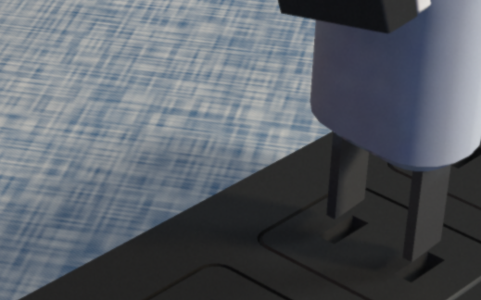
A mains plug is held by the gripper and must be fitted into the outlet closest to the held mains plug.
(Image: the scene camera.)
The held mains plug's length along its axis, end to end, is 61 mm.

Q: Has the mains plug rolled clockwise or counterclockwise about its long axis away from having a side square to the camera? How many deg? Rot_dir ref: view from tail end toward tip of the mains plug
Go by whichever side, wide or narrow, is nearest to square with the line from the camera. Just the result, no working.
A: clockwise, 33.9 deg

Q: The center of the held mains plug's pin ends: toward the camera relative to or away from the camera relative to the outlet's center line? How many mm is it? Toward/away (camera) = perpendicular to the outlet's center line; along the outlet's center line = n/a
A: 0 mm
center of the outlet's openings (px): (380, 247)
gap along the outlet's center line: 3 mm

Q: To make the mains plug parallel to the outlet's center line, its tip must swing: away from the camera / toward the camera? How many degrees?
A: toward, 6.4 deg

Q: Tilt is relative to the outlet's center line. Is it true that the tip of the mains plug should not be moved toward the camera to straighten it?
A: No
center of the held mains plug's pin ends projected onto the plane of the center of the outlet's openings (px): (380, 247)
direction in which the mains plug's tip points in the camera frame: [-0.01, 0.81, 0.58]
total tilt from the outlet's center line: 6.4 deg
